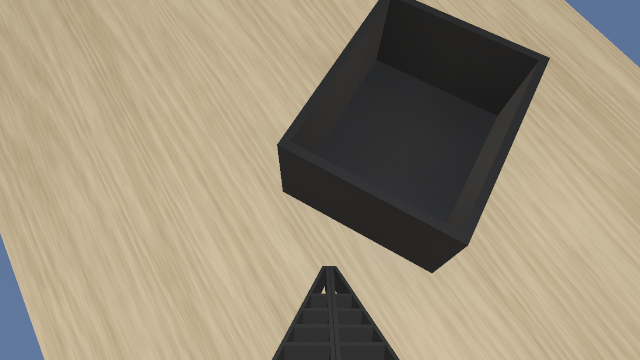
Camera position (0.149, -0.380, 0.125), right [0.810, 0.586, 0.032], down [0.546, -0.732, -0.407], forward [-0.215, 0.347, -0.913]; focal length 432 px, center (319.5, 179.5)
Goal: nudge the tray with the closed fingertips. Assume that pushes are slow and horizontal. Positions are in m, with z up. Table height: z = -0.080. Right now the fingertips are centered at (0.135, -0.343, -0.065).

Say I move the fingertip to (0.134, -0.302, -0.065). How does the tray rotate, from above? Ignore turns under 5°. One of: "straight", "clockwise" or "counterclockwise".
straight
